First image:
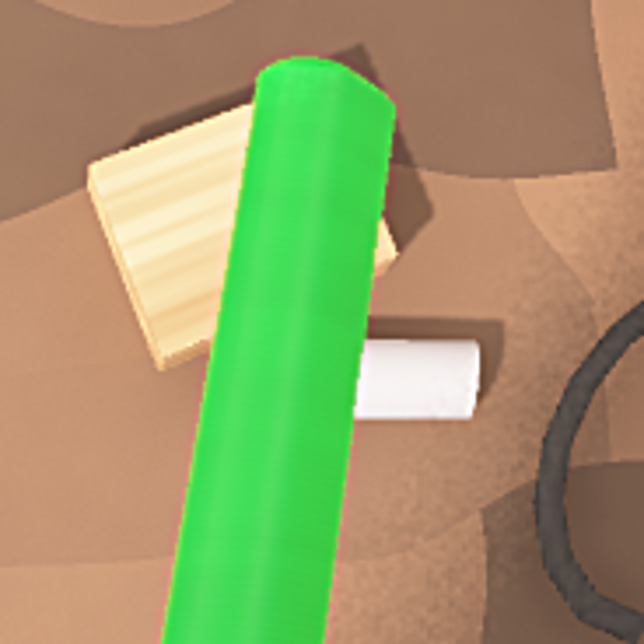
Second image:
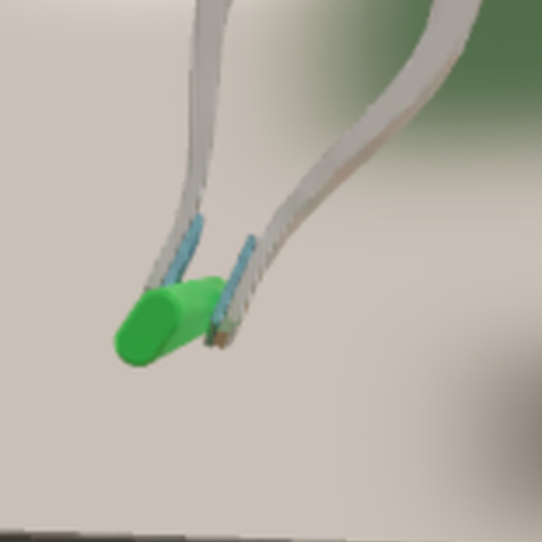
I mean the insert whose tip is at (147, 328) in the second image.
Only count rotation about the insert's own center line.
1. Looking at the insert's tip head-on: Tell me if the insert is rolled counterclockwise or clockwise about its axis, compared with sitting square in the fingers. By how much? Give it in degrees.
12 degrees clockwise
